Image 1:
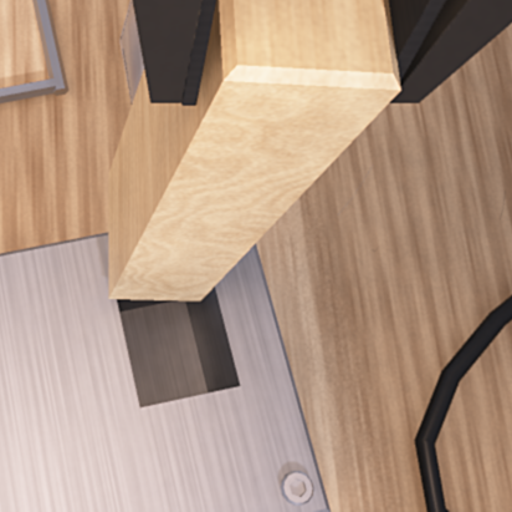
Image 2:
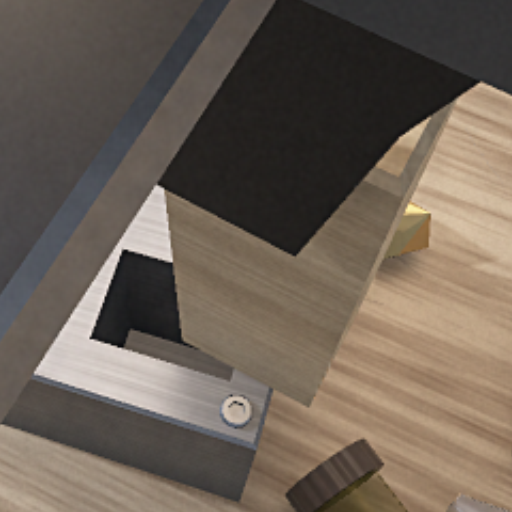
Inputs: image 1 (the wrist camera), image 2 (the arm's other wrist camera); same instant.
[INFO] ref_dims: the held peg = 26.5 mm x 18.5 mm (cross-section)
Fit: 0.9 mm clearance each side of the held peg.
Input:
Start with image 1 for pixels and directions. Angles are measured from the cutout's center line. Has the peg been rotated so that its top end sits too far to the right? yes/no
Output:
yes

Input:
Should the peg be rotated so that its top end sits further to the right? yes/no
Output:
no

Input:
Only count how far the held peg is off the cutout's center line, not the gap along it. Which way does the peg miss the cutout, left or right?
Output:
left

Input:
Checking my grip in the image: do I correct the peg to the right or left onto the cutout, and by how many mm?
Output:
Right, 4.1 mm

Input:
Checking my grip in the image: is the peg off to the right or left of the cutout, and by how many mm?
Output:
Left, 4.1 mm

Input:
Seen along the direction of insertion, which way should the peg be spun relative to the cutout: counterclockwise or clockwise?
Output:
It should be spun counterclockwise.

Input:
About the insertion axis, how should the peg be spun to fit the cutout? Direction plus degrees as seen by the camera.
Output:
CCW 12°

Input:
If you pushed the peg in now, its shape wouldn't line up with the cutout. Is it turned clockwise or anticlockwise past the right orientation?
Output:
It's turned clockwise past it.

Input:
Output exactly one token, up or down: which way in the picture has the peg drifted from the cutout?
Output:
up
